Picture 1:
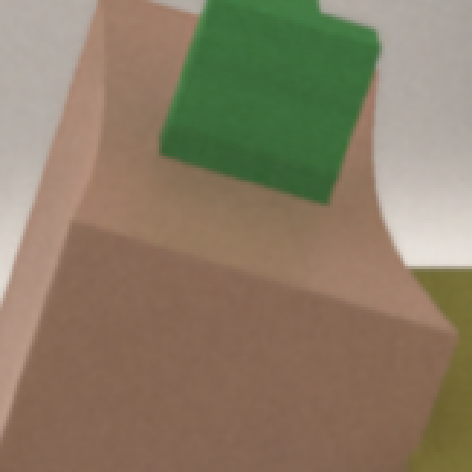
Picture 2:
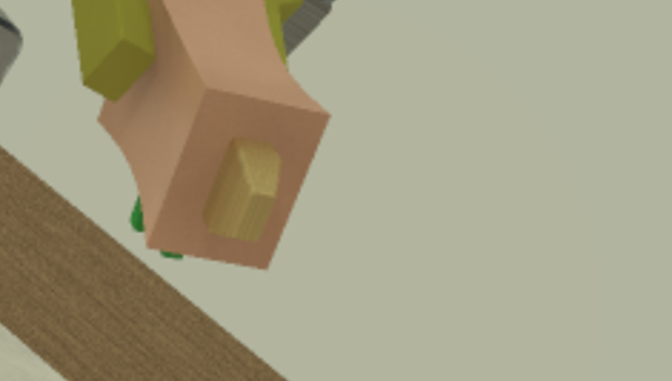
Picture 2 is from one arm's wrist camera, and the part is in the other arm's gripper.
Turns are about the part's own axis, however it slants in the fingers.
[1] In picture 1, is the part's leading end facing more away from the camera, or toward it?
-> away
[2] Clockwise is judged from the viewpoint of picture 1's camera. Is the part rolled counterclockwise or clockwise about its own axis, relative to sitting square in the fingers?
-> clockwise
